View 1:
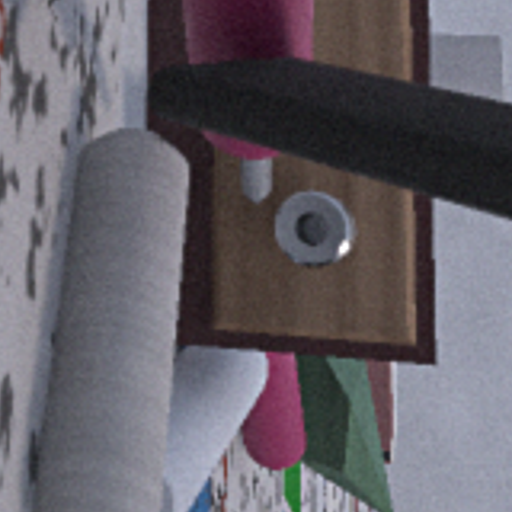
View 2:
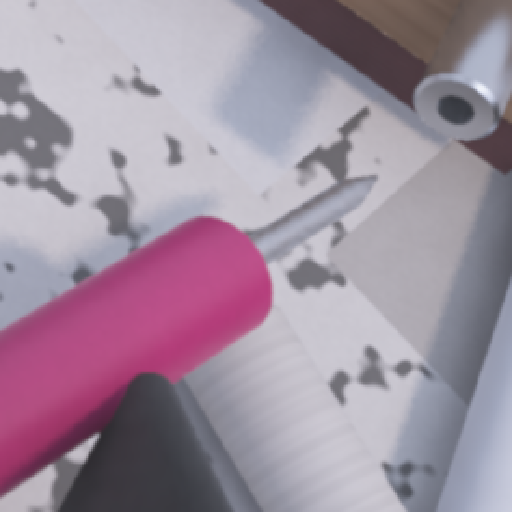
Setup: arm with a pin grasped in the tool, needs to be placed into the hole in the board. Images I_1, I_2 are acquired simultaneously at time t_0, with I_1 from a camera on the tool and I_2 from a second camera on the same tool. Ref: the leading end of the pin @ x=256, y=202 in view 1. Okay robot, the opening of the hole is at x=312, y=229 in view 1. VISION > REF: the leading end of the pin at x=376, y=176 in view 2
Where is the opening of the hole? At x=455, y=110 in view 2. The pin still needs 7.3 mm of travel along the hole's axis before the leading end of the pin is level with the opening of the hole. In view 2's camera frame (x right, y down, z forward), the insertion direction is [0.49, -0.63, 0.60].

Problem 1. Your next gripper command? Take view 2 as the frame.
Tilt the pin's back end 20° right and 10° to the far side, pivoting on its tip. Shift the pin 3 mm right and 4 mm to the near side. Then push it straight in.
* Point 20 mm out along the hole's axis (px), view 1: x=298, y=229
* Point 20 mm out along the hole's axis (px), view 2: x=381, y=266
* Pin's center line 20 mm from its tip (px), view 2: x=235, y=265
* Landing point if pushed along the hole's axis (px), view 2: x=402, y=123
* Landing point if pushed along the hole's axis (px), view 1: x=263, y=203
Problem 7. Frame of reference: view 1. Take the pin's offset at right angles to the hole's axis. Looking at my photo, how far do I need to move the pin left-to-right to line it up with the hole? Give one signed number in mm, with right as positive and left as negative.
+5 mm
